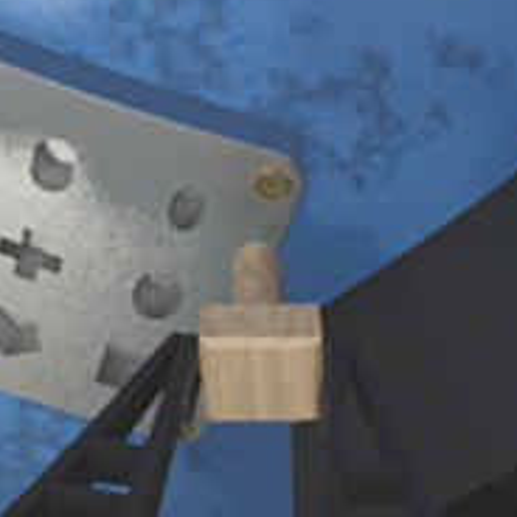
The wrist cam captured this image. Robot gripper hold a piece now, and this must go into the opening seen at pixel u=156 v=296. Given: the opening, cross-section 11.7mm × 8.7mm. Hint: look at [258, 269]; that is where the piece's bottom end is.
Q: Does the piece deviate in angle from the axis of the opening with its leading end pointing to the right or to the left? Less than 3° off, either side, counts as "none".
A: none
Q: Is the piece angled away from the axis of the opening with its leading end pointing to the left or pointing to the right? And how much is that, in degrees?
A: left, 1.5°
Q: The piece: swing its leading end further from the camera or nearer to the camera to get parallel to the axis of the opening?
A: nearer
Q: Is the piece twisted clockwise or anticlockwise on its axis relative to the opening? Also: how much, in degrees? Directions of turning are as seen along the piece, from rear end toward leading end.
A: anticlockwise, 17.3°
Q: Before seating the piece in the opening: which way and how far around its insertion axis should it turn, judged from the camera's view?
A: clockwise 17.3°
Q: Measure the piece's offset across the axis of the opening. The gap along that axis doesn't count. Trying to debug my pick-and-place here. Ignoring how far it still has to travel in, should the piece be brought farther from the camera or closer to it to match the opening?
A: Farther
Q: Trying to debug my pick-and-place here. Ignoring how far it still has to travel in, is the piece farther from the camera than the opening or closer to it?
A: Closer
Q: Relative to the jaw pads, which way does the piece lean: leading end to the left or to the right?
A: left
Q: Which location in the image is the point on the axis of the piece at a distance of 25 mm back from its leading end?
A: [261, 365]
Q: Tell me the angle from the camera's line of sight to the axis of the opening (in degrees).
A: 38.8°
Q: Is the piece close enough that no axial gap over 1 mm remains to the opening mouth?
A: no
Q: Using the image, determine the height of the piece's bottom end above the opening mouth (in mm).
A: 12.4 mm
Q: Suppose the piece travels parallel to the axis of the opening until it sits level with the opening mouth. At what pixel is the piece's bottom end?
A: [260, 227]
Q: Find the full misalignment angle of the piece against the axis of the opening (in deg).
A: 3.5°
